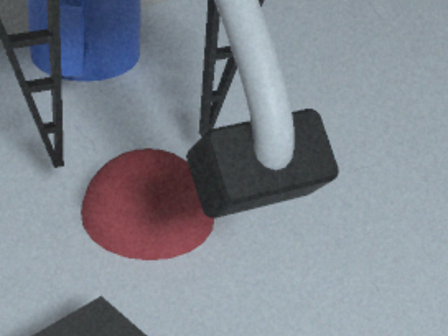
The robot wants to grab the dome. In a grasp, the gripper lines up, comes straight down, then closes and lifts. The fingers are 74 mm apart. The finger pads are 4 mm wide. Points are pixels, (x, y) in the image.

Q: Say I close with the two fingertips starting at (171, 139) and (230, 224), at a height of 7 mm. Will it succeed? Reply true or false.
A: false
